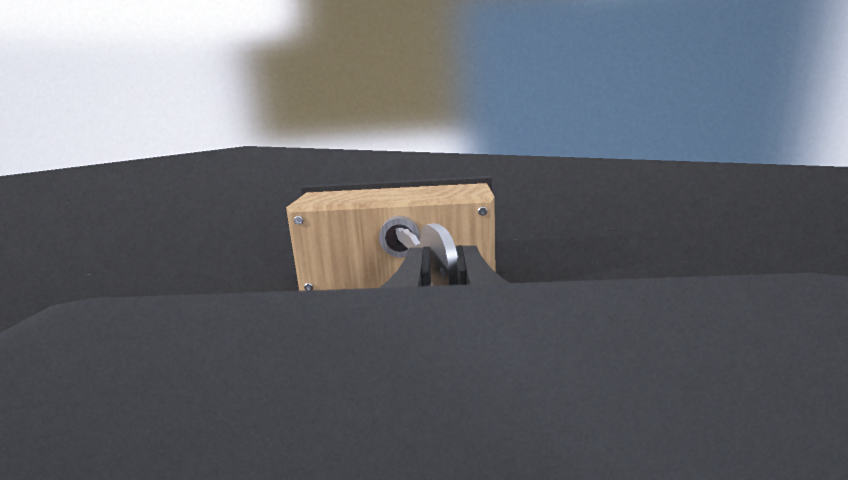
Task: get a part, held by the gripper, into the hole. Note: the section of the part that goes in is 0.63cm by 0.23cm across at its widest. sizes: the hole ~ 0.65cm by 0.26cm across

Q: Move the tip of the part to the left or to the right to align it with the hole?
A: right
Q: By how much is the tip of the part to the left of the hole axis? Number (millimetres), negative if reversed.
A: 1.3
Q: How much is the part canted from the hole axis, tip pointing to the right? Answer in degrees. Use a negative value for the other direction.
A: -21
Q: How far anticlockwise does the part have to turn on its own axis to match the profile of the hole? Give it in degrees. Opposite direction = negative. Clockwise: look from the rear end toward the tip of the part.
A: 1
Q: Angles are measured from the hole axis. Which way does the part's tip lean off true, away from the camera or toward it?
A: Away
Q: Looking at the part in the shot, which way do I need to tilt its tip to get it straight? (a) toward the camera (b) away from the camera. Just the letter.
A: a
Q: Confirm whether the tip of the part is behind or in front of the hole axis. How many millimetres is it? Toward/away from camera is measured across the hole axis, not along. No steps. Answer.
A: in front, 3.8 mm
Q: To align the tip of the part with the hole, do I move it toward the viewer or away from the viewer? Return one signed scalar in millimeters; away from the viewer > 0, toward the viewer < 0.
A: 3.8
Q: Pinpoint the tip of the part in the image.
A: [398, 230]
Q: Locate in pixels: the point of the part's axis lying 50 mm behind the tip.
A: [444, 268]
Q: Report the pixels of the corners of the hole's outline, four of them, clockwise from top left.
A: [395, 231], [401, 230], [403, 245], [397, 245]
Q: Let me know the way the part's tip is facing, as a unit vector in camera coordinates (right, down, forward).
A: [-0.36, -0.28, 0.89]
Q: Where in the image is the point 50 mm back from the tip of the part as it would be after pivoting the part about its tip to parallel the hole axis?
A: [385, 274]
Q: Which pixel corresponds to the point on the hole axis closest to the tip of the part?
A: [399, 239]
